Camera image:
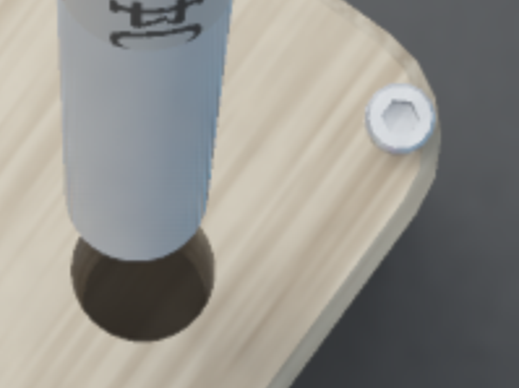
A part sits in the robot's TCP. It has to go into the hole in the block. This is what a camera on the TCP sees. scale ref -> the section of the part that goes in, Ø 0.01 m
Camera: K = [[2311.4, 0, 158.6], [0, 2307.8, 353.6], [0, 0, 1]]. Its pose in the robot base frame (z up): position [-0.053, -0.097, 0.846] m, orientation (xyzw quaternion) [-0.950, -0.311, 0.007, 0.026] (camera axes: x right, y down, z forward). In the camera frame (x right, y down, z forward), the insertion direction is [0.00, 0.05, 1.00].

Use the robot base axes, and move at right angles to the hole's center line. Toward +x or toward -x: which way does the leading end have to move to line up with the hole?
+x
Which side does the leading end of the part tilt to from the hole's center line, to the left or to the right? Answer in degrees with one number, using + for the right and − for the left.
-1.2
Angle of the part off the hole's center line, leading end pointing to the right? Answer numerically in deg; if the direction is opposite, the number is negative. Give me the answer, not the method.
-1.2
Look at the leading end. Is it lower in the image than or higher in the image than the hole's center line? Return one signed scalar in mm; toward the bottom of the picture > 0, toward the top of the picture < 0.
-3.2
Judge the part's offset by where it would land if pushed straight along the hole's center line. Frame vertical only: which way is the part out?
Toward the top
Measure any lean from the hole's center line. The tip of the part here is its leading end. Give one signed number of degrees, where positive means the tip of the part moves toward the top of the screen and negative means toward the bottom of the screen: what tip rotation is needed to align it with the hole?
13.9
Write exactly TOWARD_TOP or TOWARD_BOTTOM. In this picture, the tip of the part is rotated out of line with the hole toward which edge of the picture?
TOWARD_BOTTOM
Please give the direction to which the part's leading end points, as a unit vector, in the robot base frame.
[0.12, -0.21, -0.97]
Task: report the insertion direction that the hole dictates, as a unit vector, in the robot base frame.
[0.00, 0.00, -1.00]
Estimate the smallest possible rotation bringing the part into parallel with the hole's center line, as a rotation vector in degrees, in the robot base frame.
[12, 7, 0]
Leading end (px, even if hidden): [136, 198]
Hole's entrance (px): [143, 270]
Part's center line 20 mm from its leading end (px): [141, 83]
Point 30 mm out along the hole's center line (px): [141, 229]
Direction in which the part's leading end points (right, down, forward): [-0.02, 0.29, 0.96]
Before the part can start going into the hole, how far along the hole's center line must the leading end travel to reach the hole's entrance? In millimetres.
Unclear from nearly end-on: probably 4 to 24 mm. A look from the side would settle it.
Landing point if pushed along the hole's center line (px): [138, 229]
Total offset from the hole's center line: 3.3 mm
